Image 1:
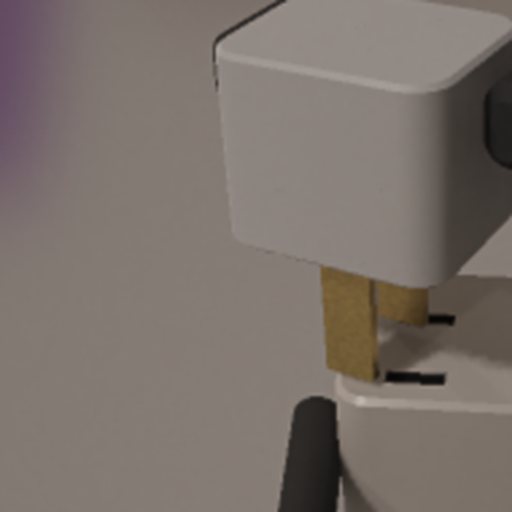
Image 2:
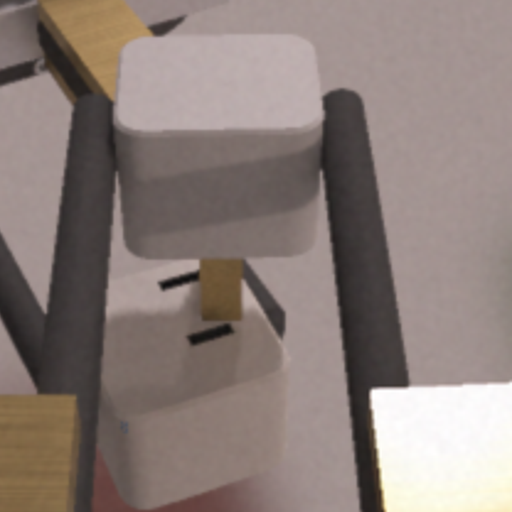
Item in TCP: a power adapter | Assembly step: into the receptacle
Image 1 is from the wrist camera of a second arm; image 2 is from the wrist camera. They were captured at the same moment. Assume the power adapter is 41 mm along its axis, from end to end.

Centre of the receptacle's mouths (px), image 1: [421, 347]
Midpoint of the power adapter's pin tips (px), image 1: [379, 347]
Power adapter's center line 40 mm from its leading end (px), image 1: [368, 38]
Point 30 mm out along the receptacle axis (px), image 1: [416, 125]
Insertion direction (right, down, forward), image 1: [0.00, 0.78, 0.62]
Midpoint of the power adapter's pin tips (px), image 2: [221, 289]
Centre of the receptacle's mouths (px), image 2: [195, 306]
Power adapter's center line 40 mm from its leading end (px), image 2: [217, 84]
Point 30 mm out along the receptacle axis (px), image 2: [189, 159]
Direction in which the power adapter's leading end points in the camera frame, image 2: [0.02, 0.79, 0.61]
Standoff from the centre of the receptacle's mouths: 1 mm
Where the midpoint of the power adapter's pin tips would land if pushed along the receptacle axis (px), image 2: [221, 292]
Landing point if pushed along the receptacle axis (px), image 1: [379, 352]

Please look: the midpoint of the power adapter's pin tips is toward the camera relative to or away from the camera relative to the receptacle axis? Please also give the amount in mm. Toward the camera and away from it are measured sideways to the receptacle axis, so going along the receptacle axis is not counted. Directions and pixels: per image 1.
Toward, 1 mm

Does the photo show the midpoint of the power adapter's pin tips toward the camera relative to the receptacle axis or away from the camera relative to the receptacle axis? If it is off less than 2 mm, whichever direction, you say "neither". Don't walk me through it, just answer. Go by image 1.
neither

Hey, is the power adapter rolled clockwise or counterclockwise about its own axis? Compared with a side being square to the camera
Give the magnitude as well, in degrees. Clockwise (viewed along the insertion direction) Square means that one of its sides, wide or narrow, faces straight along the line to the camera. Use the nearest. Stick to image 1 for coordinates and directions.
Clockwise, 30°

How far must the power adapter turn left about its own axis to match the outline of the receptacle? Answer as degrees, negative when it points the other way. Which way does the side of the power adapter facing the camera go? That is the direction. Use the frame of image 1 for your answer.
-22

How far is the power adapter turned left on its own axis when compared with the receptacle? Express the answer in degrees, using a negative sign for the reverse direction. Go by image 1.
22

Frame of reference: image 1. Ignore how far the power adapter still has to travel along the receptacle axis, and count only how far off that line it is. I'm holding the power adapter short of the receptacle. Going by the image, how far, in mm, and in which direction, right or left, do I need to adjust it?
5 mm, right
